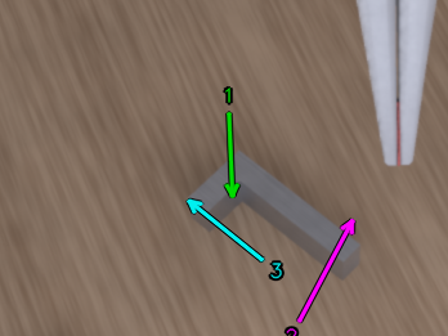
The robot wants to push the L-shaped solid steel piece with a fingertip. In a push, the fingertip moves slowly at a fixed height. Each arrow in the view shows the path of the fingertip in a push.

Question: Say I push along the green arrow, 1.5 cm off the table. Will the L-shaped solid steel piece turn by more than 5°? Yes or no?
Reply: Yes
